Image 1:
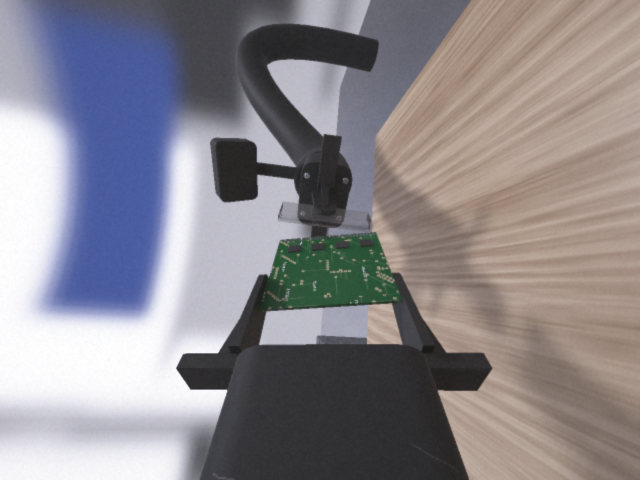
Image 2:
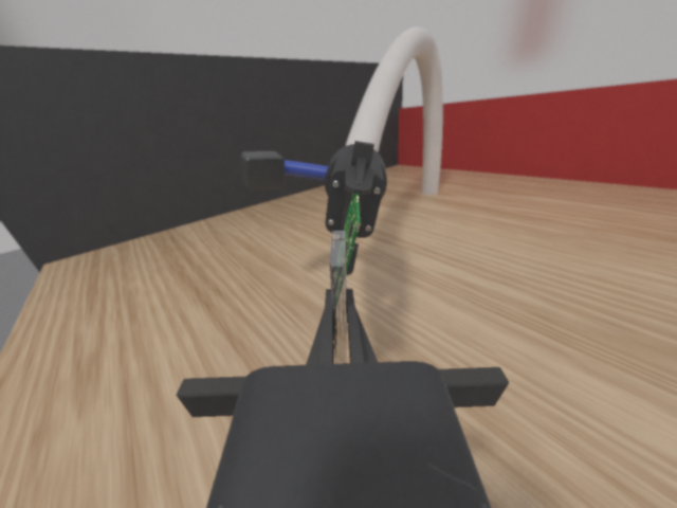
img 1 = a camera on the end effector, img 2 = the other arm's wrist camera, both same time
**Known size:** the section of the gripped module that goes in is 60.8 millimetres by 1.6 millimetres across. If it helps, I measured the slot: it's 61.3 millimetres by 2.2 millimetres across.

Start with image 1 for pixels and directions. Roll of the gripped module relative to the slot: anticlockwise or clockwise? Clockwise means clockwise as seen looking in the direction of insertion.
anticlockwise
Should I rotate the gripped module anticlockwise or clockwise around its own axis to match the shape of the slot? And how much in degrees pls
clockwise, 13°
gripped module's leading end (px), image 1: (327, 236)
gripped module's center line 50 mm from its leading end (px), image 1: (329, 291)
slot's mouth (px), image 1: (325, 223)
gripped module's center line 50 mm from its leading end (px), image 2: (346, 228)
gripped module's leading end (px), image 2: (345, 272)
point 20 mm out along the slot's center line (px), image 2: (341, 263)
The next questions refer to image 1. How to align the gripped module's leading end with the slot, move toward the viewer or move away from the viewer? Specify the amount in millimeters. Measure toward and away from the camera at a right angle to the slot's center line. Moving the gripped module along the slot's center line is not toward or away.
toward, 2 mm
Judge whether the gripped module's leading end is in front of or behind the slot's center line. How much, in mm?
behind, 2 mm
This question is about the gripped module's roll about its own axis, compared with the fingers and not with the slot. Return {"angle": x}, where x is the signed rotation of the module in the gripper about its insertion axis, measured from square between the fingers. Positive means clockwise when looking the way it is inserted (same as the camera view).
{"angle": -4}
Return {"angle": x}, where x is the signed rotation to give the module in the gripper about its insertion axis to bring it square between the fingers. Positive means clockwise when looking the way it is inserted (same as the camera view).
{"angle": 4}
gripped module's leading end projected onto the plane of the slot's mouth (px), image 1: (327, 226)
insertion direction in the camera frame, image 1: [0.01, -0.51, 0.86]
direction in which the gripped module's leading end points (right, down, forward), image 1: [0.01, -0.52, 0.86]
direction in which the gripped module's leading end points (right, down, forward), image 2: [-0.04, 0.56, -0.83]
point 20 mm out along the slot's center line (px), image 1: (326, 238)
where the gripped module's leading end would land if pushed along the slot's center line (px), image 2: (344, 289)
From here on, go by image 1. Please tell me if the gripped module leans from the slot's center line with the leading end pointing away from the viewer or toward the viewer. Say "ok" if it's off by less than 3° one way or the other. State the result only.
ok
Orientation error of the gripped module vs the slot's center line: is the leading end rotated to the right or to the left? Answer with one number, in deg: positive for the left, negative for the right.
0
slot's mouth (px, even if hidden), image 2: (340, 287)
